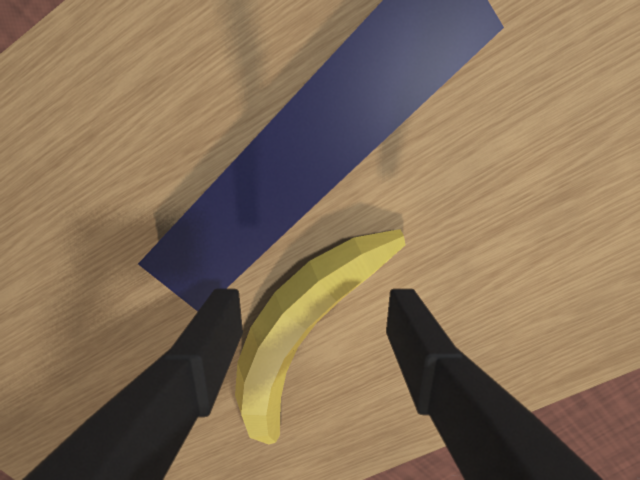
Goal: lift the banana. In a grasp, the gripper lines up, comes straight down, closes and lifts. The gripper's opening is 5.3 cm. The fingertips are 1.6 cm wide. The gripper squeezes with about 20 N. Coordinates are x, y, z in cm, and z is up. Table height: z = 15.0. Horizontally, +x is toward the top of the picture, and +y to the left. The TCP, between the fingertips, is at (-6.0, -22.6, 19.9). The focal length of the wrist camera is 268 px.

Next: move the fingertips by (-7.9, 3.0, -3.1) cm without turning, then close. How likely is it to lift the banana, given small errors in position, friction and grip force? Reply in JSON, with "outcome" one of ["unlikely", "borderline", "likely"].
{"outcome": "borderline"}
